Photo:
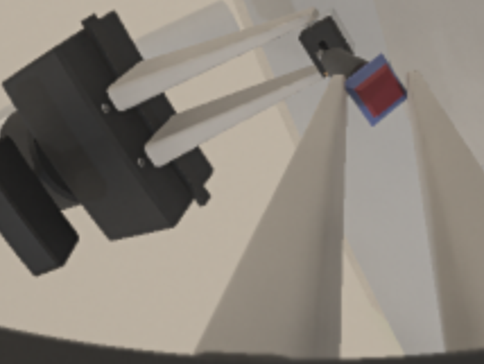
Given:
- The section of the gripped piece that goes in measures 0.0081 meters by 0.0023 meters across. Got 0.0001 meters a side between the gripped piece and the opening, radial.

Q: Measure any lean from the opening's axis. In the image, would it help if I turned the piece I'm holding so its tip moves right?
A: Yes

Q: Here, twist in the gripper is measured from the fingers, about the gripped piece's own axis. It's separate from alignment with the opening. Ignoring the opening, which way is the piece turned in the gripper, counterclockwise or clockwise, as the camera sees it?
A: It's turned counterclockwise in the gripper.

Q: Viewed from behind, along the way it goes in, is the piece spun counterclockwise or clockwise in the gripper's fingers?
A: counterclockwise

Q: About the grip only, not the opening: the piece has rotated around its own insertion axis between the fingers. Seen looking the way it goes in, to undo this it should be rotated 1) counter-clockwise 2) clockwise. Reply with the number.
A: 2

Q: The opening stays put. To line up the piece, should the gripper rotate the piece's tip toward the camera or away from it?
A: Rotate the tip 14° toward the camera.

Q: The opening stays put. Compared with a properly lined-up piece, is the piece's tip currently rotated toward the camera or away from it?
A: The tip is rotated 14° away from the camera.
